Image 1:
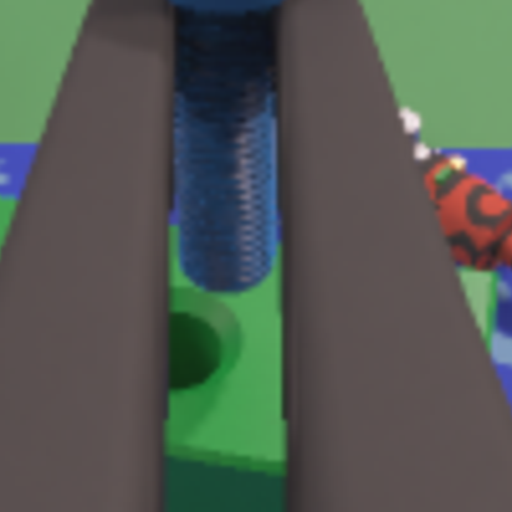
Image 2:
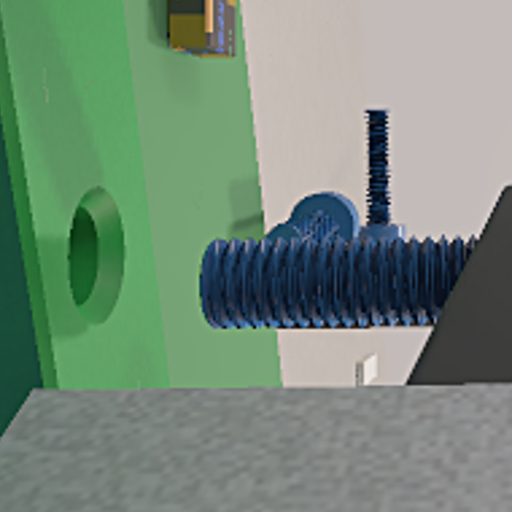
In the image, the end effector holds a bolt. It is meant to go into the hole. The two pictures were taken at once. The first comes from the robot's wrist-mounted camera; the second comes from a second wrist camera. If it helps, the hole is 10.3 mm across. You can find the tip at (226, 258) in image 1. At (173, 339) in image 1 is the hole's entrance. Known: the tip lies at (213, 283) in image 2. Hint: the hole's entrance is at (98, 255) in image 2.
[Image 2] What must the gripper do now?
Move the bolt 3.0 mm up in the image and 5.1 mm towards the camera. Then slide it straight in.
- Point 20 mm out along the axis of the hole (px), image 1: (171, 216)
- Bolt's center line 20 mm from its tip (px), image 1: (226, 123)
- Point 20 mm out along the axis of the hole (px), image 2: (292, 254)
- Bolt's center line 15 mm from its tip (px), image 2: (353, 281)
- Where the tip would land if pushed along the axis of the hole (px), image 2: (117, 284)
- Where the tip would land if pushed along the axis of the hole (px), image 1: (225, 319)
